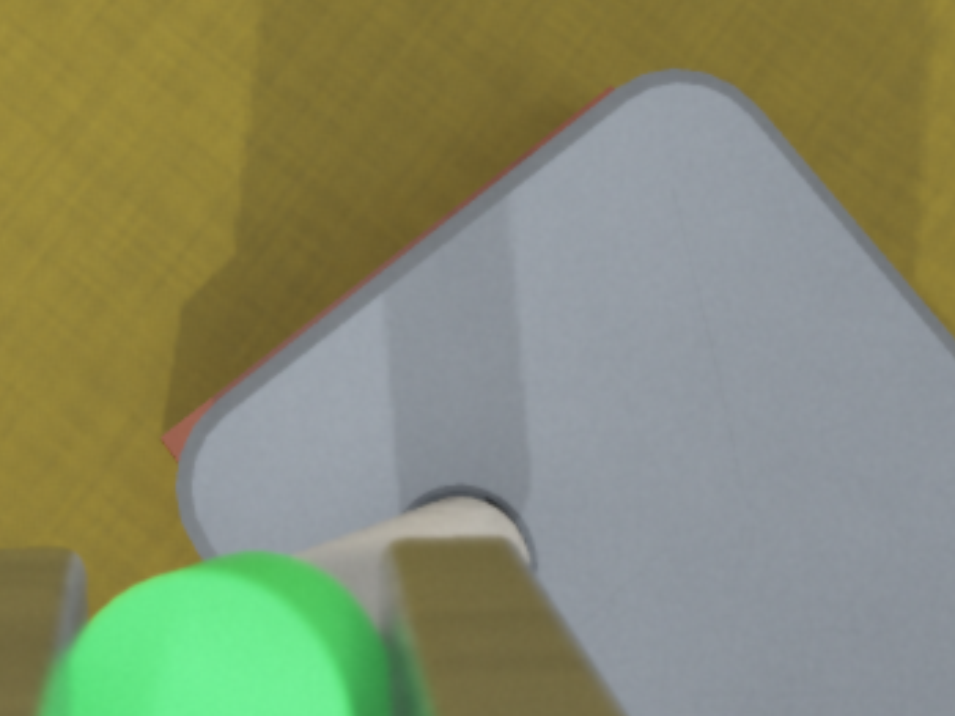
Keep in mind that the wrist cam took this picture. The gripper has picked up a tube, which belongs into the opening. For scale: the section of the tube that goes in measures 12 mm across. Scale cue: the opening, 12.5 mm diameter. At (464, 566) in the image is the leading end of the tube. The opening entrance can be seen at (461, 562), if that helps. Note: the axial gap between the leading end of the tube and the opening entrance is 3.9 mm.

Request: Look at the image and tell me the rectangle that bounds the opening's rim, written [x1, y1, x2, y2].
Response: [392, 491, 530, 634]
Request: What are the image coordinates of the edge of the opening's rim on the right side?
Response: (530, 563)
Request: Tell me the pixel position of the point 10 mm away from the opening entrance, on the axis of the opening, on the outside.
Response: (470, 575)
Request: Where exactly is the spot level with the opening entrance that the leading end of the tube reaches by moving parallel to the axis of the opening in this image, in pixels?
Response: (460, 561)
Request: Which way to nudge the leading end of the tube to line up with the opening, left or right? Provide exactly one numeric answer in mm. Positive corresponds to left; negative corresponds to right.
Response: -0.1
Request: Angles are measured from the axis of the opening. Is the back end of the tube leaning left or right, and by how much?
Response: Left, 12°
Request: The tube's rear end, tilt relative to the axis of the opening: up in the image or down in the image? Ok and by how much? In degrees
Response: 1° up
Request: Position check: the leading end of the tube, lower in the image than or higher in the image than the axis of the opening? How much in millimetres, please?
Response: 0.1 mm higher
